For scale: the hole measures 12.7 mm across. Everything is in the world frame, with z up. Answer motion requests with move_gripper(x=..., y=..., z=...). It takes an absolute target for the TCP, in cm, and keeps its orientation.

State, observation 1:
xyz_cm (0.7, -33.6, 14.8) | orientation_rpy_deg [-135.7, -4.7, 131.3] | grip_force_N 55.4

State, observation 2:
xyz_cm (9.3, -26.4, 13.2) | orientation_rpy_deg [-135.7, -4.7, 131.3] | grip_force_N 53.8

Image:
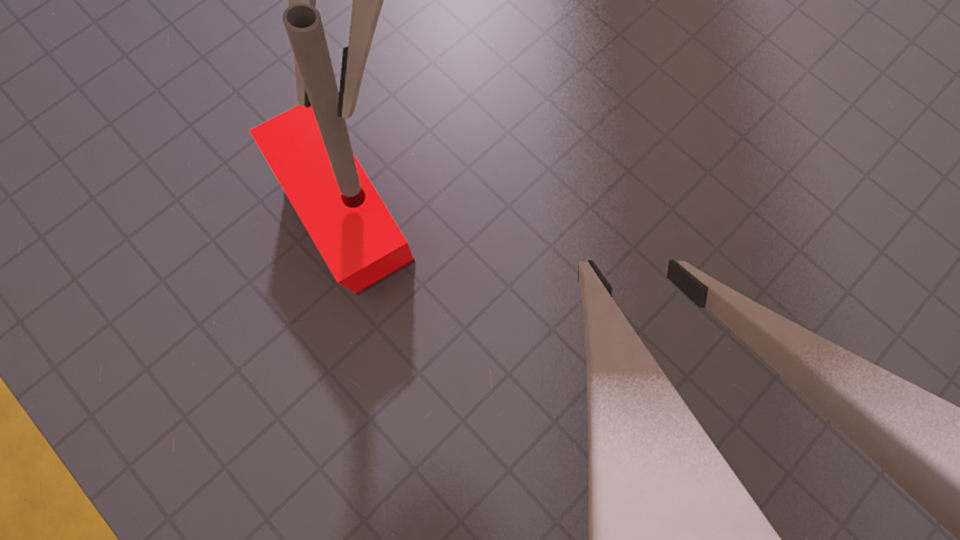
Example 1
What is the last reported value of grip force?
53.8 N
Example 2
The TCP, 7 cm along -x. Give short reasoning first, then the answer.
Now at (9.3, -26.4, 13.2)
Move by (-7.0, 0.0, 0.0)
x: 9.3 - 7.0 = 2.3
y: -26.4 + 0.0 = -26.4
z: 13.2 + 0.0 = 13.2
Final answer: move_gripper(x=2.3, y=-26.4, z=13.2)
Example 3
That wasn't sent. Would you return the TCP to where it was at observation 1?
move_gripper(x=0.7, y=-33.6, z=14.8)
